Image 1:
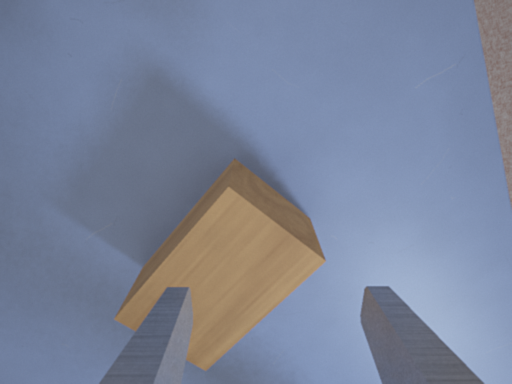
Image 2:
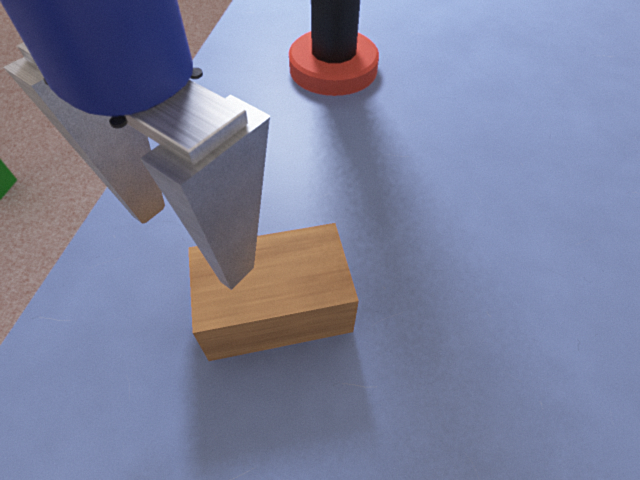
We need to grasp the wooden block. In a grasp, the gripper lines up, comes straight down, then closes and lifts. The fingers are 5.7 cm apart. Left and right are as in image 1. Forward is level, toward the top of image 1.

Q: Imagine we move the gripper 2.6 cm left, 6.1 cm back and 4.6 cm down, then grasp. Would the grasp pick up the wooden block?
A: No.
